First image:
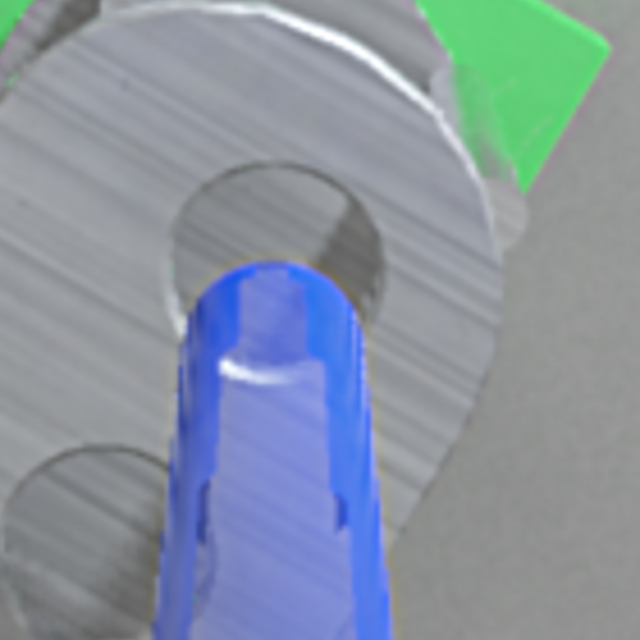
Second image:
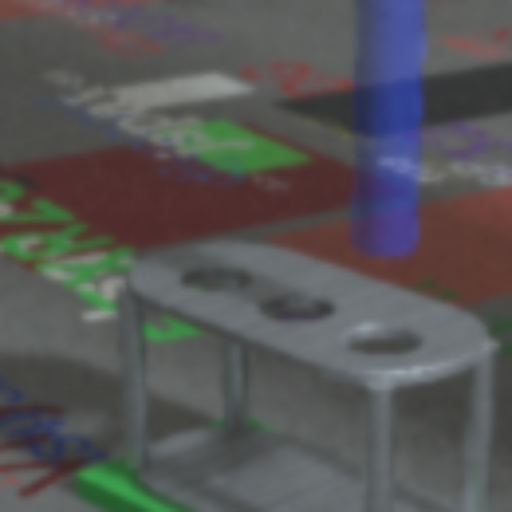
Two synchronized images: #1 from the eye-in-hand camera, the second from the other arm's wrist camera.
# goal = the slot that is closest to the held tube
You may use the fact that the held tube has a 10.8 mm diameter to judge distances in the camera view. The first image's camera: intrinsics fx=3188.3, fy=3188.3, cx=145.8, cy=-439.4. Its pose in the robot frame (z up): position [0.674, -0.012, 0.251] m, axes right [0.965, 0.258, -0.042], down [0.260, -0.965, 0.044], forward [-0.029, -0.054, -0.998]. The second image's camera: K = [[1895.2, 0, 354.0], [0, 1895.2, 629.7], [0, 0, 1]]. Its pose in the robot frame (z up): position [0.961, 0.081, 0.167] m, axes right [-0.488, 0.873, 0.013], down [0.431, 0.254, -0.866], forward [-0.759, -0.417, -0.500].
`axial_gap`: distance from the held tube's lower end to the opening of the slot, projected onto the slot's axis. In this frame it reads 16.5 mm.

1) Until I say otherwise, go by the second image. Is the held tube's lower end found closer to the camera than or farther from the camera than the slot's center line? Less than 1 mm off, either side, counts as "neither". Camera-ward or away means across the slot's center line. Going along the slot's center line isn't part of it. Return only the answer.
neither

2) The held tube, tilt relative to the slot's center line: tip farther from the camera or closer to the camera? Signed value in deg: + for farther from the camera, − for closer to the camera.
0
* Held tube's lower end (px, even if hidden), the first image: (272, 347)
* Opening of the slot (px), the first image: (273, 272)
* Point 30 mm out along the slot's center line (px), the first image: (272, 418)
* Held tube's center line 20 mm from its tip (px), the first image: (272, 455)
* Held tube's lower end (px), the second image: (384, 247)
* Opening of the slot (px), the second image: (382, 339)
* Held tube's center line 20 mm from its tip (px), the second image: (387, 129)
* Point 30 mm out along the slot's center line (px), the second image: (386, 168)
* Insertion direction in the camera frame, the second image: [-0.01, 0.87, 0.50]
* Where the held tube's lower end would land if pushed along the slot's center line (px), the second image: (382, 339)
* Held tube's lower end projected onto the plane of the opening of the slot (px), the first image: (272, 273)
